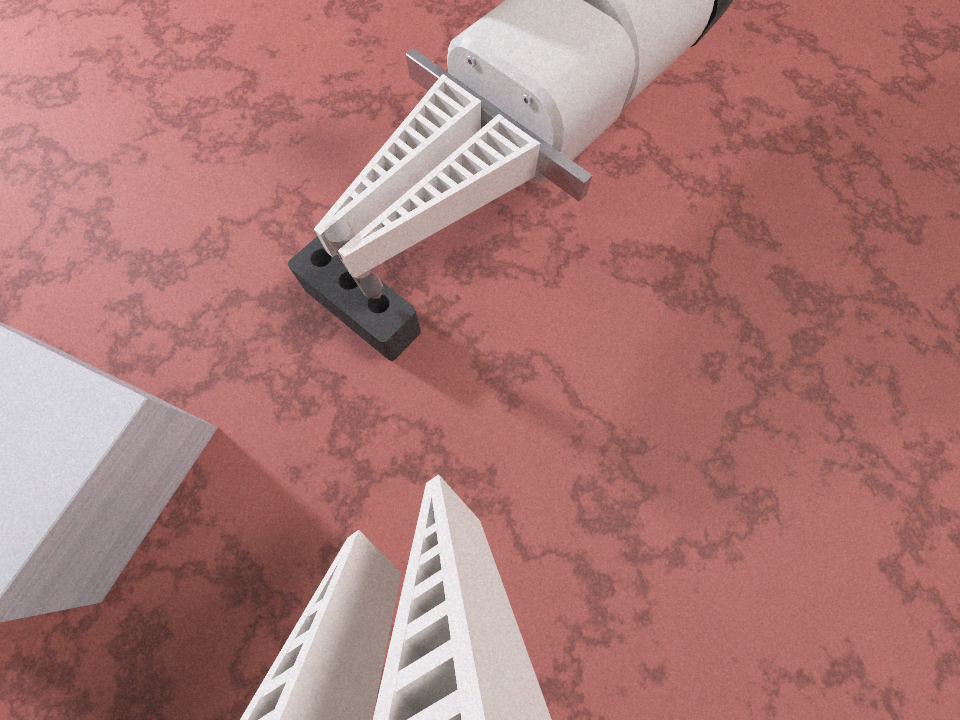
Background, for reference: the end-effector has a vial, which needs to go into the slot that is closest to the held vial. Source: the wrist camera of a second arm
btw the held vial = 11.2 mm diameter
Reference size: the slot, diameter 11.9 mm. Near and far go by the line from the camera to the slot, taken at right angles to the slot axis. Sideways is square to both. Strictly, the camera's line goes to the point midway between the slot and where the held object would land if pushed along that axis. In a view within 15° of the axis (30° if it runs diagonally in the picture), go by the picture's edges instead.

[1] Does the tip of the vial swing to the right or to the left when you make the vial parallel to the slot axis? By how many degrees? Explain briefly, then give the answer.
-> Tip at [377, 296]
50 mm back along its center line: [347, 246]
If it were straight, that would be at [357, 243]
The difference has a component of 10.1 px to the left
At about 2.28 px/mm, that's 10.1 / 2.28 = 4.4 mm
Its top leans asin(4.4 / 50) = 5° that way, so its tip points to the right
=> left, 5°

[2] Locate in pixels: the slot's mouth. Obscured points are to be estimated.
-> [378, 303]

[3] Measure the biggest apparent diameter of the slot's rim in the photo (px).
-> 22 px

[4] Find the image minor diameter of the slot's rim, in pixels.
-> 19 px

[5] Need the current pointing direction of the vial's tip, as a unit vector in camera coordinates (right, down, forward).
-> [0.06, 0.31, 0.95]

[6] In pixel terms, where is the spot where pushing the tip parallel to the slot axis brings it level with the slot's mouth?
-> [380, 302]

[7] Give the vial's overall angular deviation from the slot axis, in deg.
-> 5°
